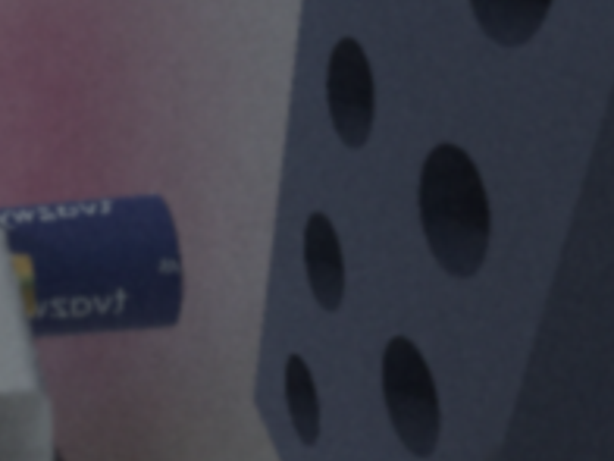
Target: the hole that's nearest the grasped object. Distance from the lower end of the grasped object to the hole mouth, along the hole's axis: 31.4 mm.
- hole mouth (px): [452, 210]
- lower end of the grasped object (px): [166, 259]
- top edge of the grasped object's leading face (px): [158, 192]
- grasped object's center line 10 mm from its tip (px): [70, 268]
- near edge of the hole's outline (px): [488, 206]
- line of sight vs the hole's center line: 65 deg
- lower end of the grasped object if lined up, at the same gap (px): [152, 237]
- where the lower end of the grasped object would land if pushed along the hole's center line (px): [482, 232]

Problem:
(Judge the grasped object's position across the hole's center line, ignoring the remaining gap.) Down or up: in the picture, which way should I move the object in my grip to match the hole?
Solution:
up

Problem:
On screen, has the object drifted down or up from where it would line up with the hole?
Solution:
Down

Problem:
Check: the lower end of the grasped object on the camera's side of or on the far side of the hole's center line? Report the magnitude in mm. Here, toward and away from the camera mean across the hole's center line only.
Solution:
camera's side, 6 mm

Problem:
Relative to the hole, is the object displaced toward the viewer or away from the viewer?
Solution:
Toward the viewer
